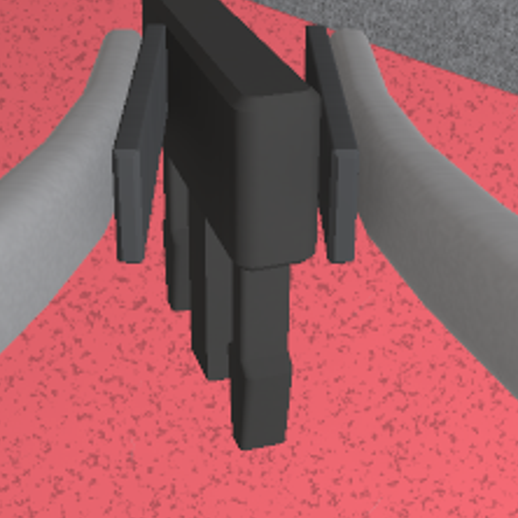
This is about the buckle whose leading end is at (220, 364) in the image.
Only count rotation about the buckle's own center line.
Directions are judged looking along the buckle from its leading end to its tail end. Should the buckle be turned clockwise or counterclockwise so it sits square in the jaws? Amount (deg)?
Counterclockwise, 17°
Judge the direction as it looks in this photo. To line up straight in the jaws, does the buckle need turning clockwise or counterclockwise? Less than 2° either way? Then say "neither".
Clockwise
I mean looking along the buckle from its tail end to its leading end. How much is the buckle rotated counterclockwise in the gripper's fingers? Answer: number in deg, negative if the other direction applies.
17
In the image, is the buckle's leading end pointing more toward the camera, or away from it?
Away
